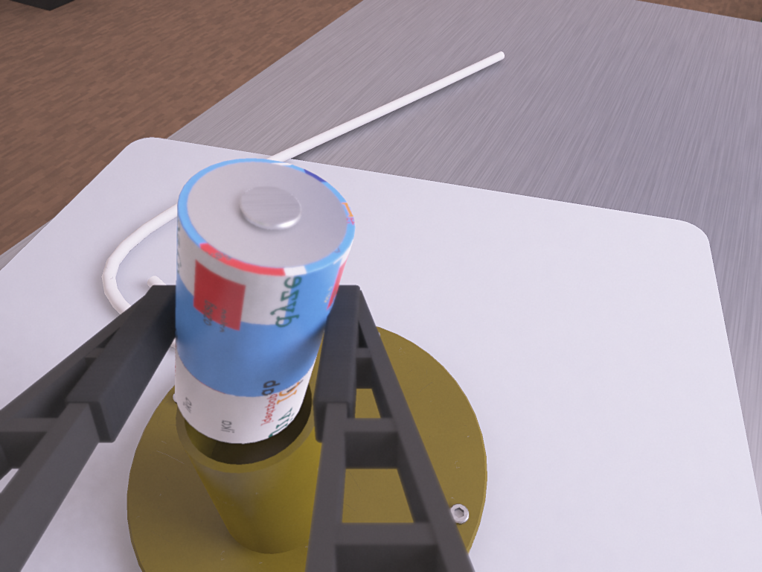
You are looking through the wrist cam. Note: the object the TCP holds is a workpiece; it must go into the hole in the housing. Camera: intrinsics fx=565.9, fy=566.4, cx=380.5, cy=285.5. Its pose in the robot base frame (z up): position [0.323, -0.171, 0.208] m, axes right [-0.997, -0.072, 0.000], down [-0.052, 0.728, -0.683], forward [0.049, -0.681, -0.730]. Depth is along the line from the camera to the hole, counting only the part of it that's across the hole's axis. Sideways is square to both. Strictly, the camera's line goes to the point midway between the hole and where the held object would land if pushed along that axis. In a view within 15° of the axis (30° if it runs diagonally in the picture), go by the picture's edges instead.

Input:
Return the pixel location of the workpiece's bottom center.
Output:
[241, 386]
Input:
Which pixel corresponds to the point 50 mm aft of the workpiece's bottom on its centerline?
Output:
[263, 251]
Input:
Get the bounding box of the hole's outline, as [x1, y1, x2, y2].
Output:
[184, 354, 311, 464]
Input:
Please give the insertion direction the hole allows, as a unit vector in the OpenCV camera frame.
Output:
[0.00, 0.68, 0.73]
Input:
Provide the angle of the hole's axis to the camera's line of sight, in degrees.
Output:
34°
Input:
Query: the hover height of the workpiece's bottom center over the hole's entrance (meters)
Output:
0.011 m
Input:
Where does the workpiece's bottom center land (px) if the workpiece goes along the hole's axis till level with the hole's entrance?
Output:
[248, 407]
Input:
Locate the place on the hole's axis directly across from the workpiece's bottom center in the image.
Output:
[242, 383]
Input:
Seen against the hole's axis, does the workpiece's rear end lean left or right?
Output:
Right
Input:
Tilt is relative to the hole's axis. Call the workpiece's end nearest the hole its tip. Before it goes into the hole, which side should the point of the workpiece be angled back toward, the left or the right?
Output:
It should be angled back toward the right.
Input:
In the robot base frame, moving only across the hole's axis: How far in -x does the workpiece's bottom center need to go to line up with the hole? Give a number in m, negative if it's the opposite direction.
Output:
0.000
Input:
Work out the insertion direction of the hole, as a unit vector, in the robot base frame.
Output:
[0.00, 0.00, -1.00]
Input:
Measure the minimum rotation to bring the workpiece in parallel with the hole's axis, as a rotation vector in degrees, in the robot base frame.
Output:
[-2, 15, 0]
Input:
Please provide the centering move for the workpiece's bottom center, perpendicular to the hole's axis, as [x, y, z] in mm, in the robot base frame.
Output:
[0.0, -0.8, 0.0]
